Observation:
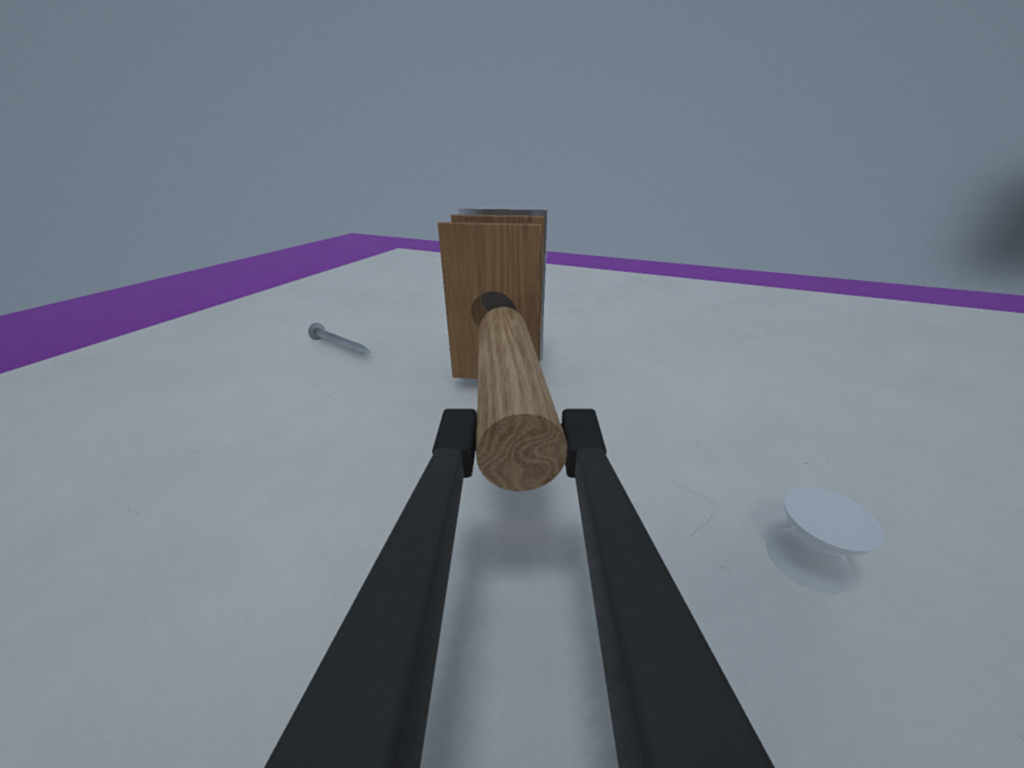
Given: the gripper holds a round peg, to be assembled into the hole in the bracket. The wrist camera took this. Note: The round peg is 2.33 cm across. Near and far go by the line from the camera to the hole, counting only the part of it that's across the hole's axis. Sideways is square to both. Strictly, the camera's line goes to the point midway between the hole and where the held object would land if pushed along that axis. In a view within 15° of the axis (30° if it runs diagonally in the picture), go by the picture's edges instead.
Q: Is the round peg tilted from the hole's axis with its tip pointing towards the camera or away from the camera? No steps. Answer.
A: Away
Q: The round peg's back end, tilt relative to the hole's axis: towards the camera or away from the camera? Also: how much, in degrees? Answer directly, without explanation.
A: Towards, 10 degrees
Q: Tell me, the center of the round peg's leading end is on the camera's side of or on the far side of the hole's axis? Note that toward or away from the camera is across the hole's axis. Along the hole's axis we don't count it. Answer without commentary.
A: Far side
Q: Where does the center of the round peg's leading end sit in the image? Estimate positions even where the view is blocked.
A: (503, 330)
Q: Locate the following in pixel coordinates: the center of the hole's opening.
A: (494, 314)
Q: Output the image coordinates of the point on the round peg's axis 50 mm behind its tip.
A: (508, 368)
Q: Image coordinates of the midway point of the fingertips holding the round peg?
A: (519, 422)
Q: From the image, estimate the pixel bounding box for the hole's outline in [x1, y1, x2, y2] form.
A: [471, 291, 517, 336]
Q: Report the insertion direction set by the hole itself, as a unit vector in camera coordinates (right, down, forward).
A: [0.11, -0.51, 0.85]
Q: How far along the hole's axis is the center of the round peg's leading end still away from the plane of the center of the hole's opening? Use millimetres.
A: 8 mm
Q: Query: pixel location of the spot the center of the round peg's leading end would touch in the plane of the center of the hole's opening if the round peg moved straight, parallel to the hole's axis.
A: (505, 324)
